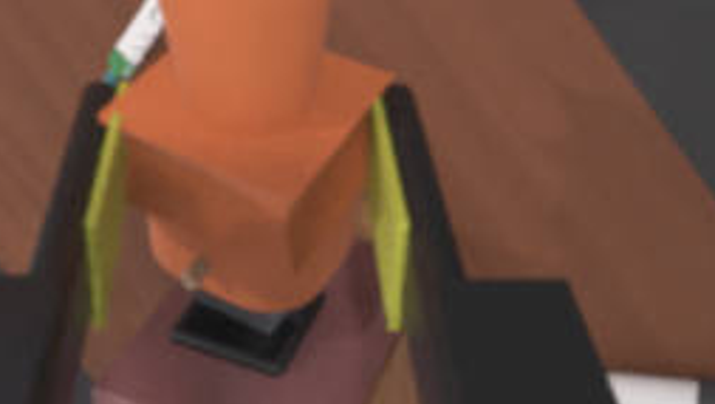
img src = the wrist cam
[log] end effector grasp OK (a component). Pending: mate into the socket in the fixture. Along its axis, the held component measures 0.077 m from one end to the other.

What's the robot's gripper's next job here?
Swing the component's back end 7.9° further from the camera, pivoting on its tip. Twist it 6.6° anticlockwise, as seen from its back end. Move the component 0.001 m to the left and 0.002 m nearer to the camera. Then push it straight in.
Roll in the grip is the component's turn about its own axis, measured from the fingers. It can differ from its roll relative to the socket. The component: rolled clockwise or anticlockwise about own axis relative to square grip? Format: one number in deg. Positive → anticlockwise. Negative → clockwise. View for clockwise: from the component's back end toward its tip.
-31.4
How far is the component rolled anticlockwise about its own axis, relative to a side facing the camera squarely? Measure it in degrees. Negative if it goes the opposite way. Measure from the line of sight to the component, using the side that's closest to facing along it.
-33.1
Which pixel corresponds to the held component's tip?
(254, 286)
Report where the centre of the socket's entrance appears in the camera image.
(249, 310)
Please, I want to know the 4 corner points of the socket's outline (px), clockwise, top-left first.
(226, 265), (315, 293), (274, 361), (179, 329)
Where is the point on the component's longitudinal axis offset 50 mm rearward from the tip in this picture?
(246, 83)
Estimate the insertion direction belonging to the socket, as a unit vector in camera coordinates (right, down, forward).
[0.01, 0.89, 0.46]
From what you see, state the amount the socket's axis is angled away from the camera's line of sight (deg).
47.1°
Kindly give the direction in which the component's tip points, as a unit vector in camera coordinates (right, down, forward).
[0.03, 0.81, 0.58]
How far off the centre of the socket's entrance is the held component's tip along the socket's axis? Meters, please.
0.004 m
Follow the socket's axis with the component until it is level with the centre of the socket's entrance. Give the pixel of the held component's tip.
(254, 302)
